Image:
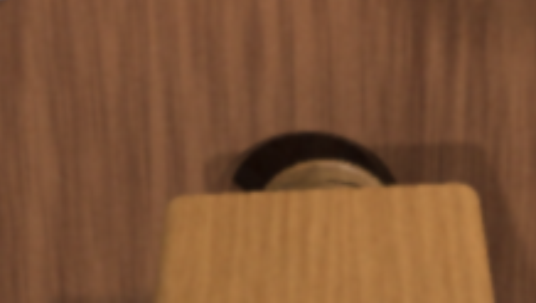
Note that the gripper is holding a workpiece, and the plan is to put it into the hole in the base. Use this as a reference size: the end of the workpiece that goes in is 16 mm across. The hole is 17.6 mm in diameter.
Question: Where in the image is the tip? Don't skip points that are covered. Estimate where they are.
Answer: x=323, y=216
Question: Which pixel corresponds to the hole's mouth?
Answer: x=306, y=211
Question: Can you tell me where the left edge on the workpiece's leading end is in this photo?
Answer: x=257, y=218
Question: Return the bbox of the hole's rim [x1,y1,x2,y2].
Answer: [226, 144, 385, 277]
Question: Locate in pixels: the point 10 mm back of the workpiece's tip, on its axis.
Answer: x=325, y=289
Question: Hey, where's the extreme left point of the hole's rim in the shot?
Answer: x=226, y=213
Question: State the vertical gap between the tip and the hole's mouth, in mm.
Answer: 0.6 mm
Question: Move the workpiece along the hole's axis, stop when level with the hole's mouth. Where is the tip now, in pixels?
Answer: x=323, y=212
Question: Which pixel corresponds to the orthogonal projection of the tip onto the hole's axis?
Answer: x=306, y=216
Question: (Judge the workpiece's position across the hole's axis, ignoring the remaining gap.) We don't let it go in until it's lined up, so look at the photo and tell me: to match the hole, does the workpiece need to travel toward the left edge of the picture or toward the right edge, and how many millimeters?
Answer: Toward the left edge, 1.9 mm
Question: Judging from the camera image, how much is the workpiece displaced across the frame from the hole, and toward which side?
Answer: 1.9 mm toward the right
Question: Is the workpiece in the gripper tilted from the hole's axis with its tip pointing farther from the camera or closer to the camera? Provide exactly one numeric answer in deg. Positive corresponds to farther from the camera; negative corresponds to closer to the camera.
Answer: 0
